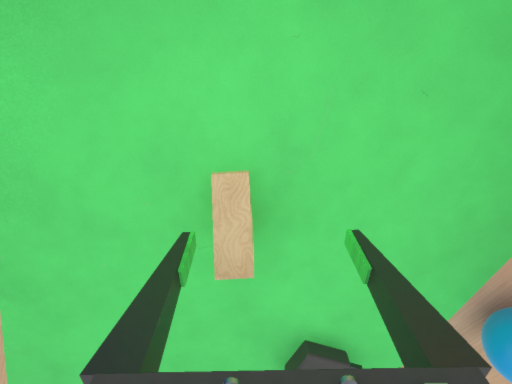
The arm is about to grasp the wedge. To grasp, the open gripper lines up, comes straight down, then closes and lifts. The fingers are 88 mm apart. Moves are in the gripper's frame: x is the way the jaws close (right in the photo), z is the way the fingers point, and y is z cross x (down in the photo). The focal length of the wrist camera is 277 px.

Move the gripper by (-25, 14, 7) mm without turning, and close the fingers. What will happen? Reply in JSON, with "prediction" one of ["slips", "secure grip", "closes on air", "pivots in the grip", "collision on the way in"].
{"prediction": "secure grip"}

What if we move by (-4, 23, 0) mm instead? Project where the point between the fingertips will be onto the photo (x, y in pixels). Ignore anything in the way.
(263, 266)

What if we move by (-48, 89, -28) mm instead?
(197, 375)

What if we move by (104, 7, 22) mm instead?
(422, 223)

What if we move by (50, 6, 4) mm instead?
(352, 240)

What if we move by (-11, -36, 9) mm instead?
(251, 175)

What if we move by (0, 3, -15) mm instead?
(272, 258)
